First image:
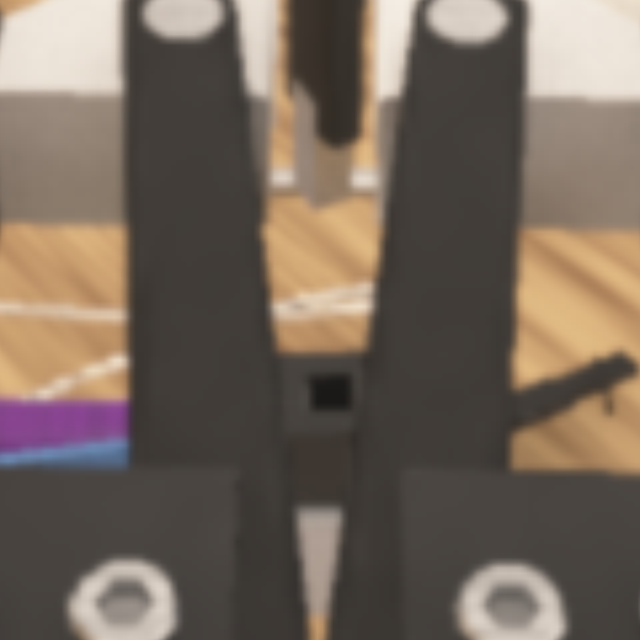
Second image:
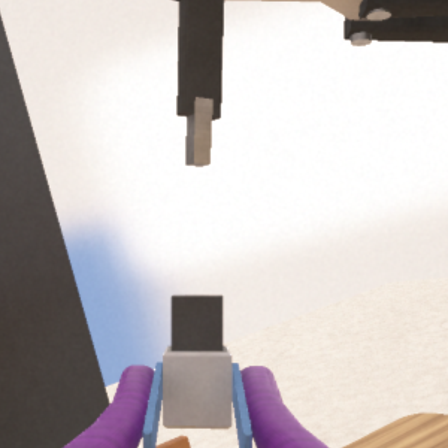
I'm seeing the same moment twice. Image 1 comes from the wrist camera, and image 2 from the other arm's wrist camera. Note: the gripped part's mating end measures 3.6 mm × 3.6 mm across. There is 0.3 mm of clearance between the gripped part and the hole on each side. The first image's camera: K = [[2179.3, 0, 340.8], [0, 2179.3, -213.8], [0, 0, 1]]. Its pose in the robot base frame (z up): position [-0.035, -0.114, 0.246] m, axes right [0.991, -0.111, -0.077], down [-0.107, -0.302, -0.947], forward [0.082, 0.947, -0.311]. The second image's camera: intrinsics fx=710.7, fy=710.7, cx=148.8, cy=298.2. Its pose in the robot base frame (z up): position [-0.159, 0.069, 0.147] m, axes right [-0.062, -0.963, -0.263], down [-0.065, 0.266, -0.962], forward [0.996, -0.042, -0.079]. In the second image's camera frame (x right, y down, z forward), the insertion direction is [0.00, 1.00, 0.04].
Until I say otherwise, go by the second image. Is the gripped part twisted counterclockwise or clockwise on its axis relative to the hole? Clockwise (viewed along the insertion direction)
Counterclockwise
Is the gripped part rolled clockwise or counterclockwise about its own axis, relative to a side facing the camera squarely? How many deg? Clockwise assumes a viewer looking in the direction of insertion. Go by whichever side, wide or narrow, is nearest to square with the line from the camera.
Hard to tell from this view: probably between 7.0° counterclockwise and 43.0° counterclockwise. A closer look or another angle would help.
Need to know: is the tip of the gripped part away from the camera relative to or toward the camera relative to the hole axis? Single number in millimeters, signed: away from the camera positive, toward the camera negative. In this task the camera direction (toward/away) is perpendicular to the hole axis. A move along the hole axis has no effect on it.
0.1
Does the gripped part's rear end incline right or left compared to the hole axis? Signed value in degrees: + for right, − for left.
1.2
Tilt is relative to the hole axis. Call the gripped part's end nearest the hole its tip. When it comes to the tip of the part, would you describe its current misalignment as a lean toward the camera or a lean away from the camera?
Toward
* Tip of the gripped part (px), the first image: (323, 192)
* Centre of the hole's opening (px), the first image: (328, 391)
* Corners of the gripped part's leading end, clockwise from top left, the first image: (293, 185), (332, 171), (352, 199), (313, 213)
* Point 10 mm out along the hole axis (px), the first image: (325, 312)
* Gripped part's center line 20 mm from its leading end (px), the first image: (325, 8)
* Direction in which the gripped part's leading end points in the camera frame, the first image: [-0.01, 0.83, 0.56]
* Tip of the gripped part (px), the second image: (198, 165)
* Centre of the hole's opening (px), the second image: (197, 295)
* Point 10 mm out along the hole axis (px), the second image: (197, 242)
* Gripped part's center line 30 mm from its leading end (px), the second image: (201, 4)
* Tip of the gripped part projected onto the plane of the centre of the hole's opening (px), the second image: (197, 295)
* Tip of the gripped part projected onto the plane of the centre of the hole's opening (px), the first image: (329, 392)
